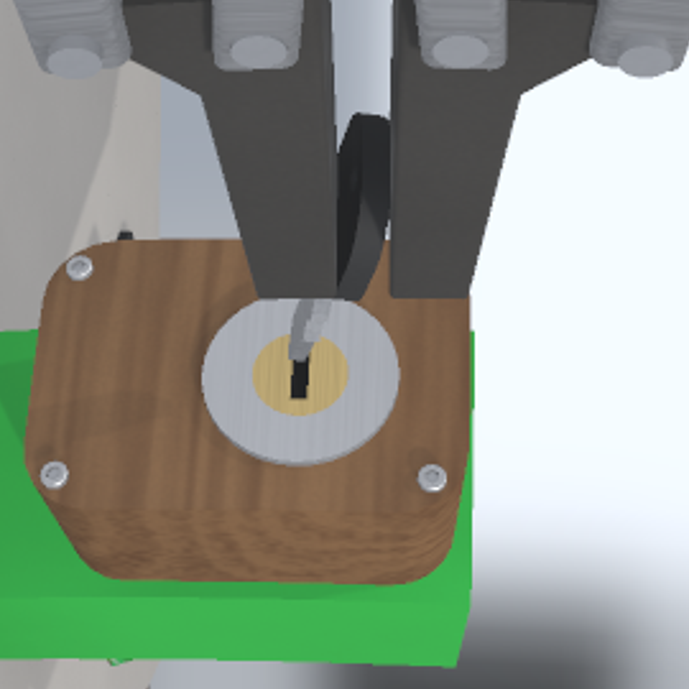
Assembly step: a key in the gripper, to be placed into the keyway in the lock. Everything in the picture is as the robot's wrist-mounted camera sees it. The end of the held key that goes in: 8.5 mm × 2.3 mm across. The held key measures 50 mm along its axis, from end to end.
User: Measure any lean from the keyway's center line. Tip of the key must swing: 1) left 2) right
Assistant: 2

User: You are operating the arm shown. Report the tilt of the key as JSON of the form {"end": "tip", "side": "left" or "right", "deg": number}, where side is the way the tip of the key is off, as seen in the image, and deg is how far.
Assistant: {"end": "tip", "side": "left", "deg": 13}

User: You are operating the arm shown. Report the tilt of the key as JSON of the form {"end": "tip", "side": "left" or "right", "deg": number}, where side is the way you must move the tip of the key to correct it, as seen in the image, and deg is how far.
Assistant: {"end": "tip", "side": "right", "deg": 13}

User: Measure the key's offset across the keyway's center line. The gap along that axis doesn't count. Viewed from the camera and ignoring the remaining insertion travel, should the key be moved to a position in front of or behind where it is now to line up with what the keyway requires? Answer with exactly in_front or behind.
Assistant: behind

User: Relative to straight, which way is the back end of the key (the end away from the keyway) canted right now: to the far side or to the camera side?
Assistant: Camera side

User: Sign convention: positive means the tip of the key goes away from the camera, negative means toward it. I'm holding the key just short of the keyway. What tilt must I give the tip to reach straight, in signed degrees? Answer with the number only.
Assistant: -2
